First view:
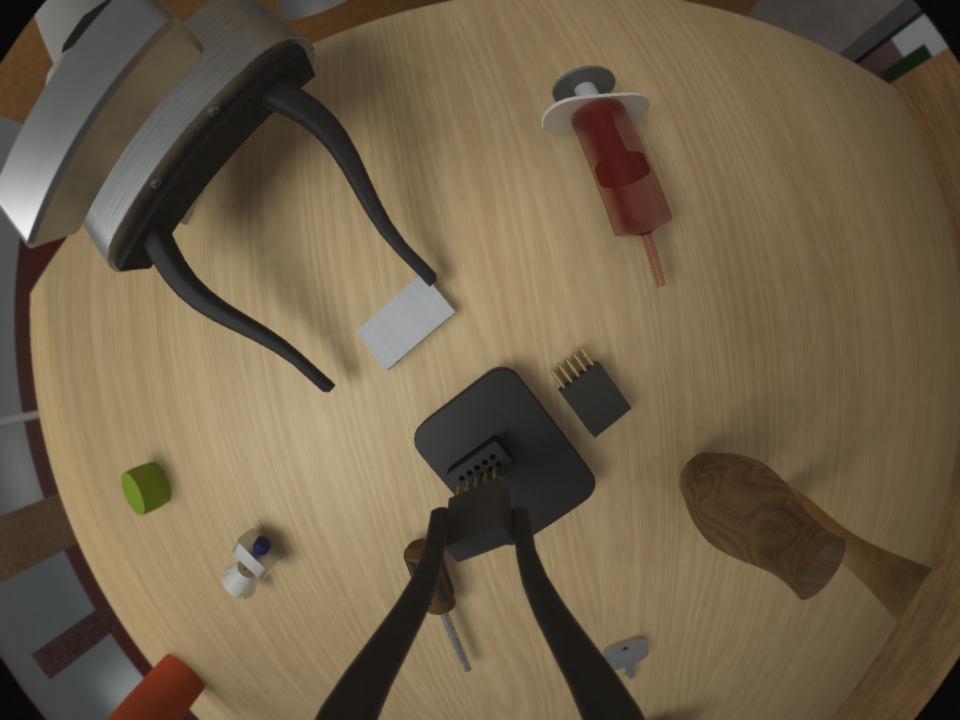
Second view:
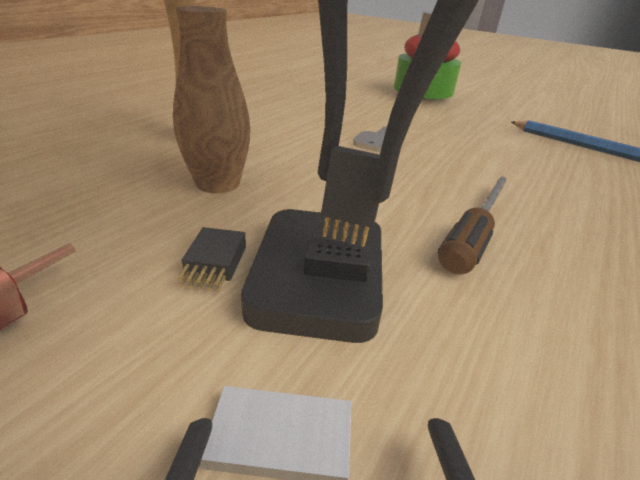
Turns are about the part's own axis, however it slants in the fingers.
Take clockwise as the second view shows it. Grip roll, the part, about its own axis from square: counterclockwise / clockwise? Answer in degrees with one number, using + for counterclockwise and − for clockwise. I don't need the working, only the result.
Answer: 30
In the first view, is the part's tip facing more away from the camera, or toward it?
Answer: away
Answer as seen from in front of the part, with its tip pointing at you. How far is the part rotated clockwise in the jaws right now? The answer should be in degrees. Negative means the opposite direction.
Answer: 30
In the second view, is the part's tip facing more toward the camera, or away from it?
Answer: away
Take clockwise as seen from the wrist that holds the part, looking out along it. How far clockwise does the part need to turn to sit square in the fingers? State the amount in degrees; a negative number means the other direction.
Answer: 30
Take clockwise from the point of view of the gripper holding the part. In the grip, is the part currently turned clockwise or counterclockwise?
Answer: counterclockwise
